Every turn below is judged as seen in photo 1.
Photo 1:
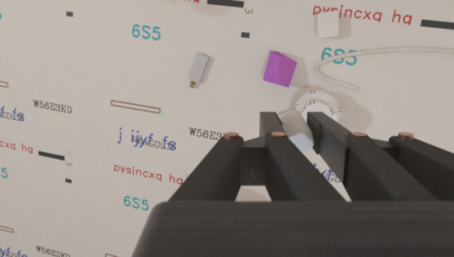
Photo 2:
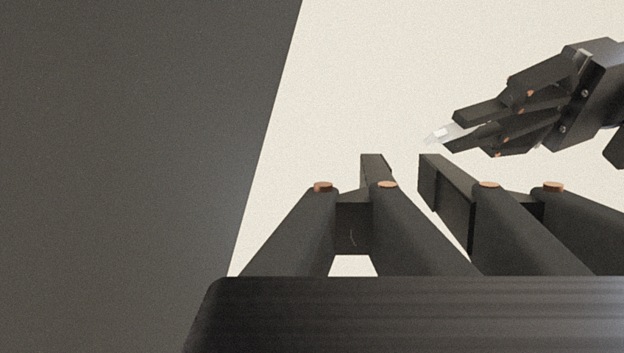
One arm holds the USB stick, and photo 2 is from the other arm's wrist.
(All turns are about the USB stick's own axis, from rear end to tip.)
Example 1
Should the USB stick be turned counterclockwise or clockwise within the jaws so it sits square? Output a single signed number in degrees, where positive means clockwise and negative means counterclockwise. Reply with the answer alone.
24.0

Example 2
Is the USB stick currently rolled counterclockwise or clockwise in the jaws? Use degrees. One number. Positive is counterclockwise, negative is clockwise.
24.0
